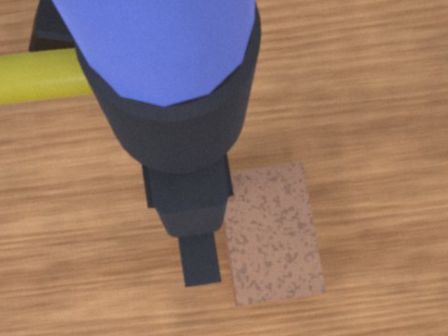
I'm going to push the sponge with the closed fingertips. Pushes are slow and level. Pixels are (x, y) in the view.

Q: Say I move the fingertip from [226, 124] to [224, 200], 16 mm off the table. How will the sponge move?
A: It slides, and turns counterclockwise by about 10° (seen from above).
